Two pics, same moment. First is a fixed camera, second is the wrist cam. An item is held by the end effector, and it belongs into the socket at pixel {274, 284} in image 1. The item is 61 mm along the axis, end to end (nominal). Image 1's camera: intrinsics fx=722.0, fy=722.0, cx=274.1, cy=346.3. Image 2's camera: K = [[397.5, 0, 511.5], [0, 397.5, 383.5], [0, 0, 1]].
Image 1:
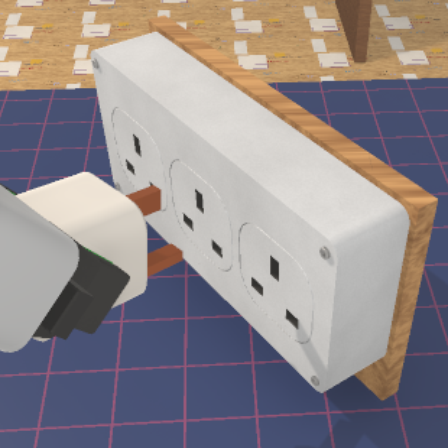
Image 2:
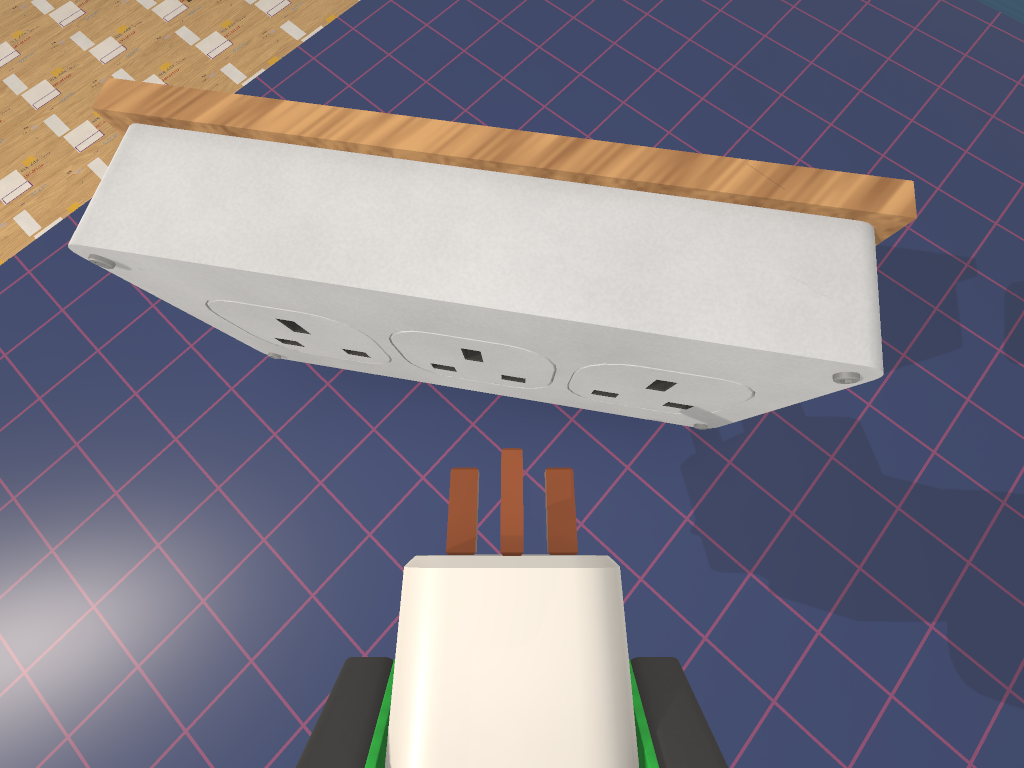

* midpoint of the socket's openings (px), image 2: (651, 392)
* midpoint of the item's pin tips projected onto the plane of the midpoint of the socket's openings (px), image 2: (531, 346)
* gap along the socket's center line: 26 mm
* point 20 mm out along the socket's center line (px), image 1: (229, 306)
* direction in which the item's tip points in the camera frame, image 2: [0.00, -0.92, 0.39]
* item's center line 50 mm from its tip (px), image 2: (511, 760)
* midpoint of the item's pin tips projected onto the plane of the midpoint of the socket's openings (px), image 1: (219, 189)

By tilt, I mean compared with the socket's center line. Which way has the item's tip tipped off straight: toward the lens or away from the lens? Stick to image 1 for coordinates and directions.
Away from the lens, by 12.8°.
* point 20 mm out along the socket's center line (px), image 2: (645, 464)
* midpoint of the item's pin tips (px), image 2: (511, 460)

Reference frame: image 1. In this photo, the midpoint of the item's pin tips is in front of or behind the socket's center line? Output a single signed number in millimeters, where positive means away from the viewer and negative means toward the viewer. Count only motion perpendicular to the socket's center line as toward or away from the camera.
10

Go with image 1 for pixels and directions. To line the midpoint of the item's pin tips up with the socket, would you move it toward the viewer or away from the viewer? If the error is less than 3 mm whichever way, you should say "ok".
toward
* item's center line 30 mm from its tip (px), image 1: (88, 244)

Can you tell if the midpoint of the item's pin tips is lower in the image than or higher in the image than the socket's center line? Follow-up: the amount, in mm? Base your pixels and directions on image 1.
higher, 40 mm
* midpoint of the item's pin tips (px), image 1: (158, 215)

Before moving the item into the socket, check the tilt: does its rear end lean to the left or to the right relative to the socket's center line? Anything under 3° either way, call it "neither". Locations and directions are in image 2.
right
